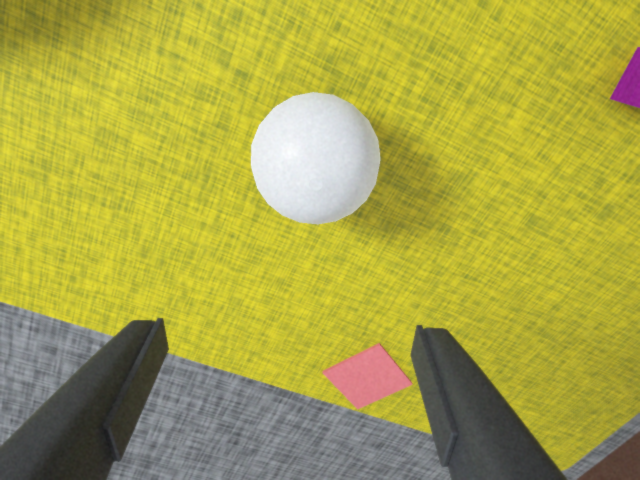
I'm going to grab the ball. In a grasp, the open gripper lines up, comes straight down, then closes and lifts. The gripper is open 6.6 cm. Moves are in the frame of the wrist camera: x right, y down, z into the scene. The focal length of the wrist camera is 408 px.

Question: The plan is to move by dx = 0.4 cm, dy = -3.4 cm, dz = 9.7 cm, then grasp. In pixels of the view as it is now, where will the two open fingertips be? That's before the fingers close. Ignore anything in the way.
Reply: (247, 220) and (377, 225)

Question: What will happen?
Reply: It slips out as the fingers close.

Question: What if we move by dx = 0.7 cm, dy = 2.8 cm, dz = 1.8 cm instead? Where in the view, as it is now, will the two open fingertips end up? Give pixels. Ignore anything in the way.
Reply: (212, 408) and (423, 412)

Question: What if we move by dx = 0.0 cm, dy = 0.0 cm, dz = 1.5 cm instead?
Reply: (185, 322) and (402, 327)

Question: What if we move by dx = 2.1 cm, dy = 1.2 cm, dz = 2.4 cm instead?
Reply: (258, 353) and (458, 357)

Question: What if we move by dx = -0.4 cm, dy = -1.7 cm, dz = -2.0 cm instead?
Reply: (112, 276) and (415, 285)

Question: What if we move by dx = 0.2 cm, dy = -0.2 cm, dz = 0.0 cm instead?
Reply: (174, 327) and (420, 333)

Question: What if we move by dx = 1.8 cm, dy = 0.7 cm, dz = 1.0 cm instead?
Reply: (243, 347) and (467, 353)

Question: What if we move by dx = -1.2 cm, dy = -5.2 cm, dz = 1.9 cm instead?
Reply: (150, 154) and (360, 162)

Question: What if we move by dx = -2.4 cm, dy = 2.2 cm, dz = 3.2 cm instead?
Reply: (132, 376) and (324, 380)
